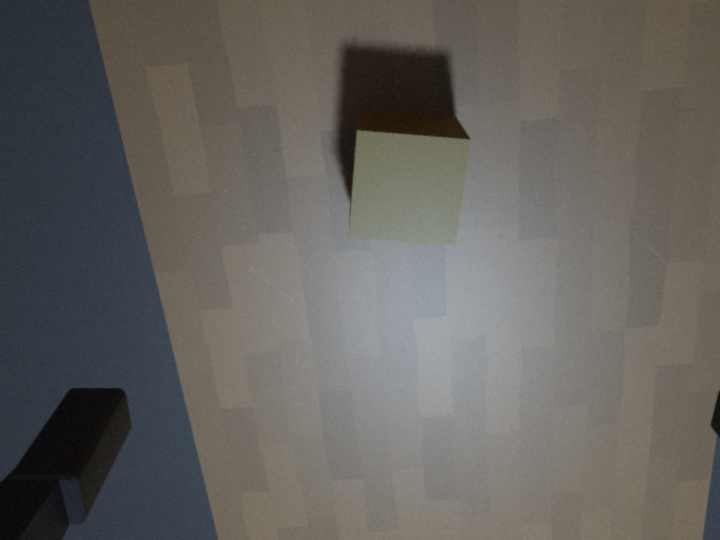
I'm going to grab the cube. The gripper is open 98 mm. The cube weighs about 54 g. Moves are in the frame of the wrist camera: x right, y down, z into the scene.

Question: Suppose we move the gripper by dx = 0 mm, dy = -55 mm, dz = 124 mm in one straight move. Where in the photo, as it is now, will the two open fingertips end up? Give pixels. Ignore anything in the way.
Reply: [249, 180] and [529, 179]

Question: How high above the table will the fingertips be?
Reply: 39 mm

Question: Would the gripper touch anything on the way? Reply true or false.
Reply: false

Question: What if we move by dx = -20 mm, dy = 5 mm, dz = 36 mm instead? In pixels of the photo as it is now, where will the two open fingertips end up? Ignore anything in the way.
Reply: [92, 399] and [537, 398]

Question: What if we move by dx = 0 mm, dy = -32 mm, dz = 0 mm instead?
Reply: [129, 220] and [713, 217]

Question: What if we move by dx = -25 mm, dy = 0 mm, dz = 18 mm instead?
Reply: [32, 389] and [536, 387]

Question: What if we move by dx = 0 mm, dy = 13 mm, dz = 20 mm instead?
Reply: [164, 451] and [659, 449]

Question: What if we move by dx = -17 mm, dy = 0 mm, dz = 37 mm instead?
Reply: [111, 374] and [552, 373]
